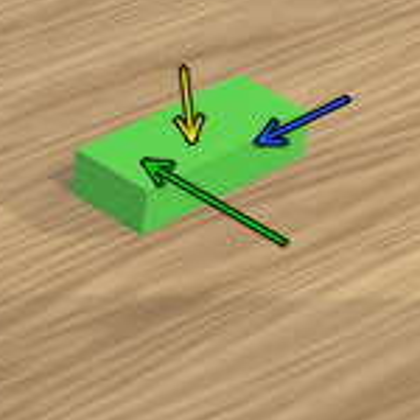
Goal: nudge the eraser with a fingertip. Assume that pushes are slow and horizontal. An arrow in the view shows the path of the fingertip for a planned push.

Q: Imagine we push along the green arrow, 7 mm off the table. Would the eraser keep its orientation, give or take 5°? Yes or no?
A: No
